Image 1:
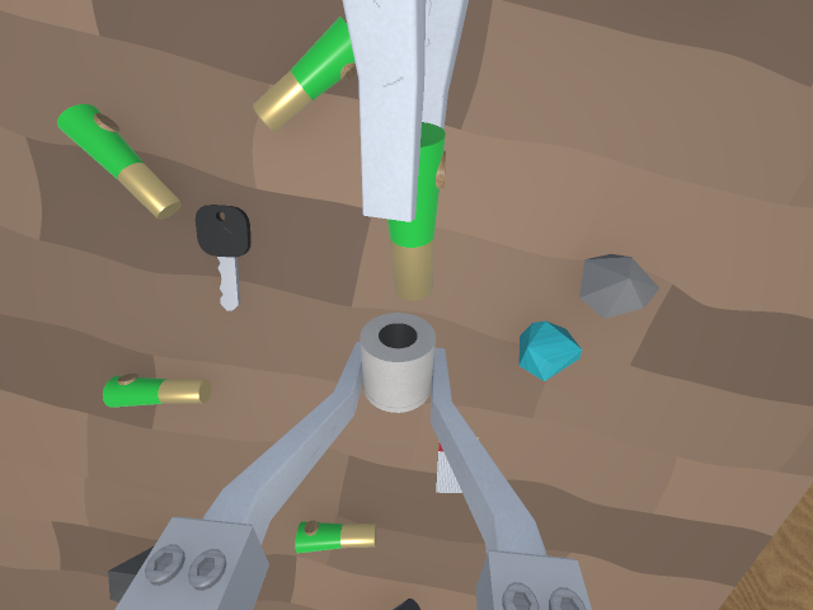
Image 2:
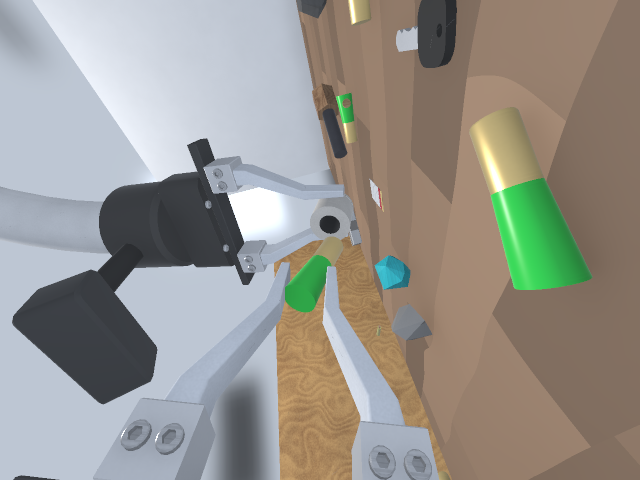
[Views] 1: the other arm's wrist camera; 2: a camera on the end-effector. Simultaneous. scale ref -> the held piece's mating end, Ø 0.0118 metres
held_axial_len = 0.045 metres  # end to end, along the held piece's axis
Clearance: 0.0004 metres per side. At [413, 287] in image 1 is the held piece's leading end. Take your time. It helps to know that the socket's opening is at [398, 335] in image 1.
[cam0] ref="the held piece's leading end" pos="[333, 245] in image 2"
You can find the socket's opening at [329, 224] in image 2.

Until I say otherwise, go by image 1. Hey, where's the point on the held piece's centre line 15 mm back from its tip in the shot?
[412, 247]
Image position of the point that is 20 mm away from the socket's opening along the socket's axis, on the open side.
[398, 282]
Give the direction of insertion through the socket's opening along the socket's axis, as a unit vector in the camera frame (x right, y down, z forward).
[-0.02, 0.82, 0.58]
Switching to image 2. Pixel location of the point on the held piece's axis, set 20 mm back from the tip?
[320, 265]
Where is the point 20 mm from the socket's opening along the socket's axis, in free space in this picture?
[323, 243]
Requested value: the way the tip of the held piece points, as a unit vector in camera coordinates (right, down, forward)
[0.37, -0.50, 0.78]
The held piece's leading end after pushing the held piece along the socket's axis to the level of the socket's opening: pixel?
[337, 230]
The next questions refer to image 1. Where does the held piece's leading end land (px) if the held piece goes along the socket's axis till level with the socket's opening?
[411, 328]
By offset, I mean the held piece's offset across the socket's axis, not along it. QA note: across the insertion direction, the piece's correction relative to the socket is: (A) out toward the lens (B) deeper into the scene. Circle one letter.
A
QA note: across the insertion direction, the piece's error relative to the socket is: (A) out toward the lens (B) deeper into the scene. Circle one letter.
B
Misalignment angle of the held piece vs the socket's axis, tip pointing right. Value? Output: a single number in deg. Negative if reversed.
3
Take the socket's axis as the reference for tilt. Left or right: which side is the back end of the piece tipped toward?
Left
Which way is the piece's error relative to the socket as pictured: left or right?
Right
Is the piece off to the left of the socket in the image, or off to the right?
It's off to the right.
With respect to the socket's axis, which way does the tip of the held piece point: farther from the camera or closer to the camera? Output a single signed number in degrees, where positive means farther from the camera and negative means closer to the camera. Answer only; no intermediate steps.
11
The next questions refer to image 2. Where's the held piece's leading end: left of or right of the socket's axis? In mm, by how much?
5.4 mm right
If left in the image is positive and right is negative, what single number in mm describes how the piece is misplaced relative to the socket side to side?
-5.4 mm
